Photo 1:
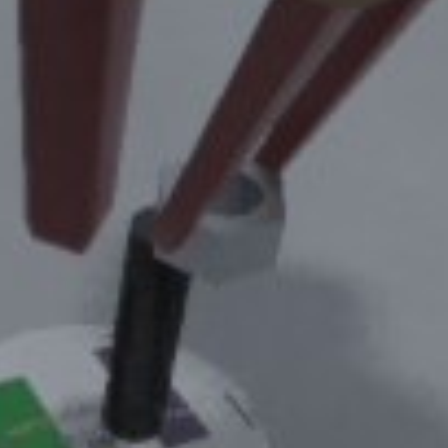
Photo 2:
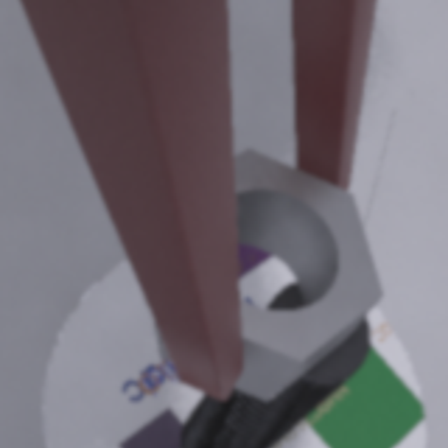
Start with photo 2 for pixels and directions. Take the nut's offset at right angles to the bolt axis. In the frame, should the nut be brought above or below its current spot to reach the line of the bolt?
Below
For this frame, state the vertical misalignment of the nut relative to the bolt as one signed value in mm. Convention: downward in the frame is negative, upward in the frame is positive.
+2.7 mm
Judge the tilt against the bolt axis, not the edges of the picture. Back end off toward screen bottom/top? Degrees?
Toward screen top, 2°
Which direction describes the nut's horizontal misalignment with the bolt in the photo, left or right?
Left
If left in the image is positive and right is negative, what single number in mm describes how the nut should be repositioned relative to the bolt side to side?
-11.1 mm
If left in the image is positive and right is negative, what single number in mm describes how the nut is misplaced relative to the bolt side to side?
+11.1 mm
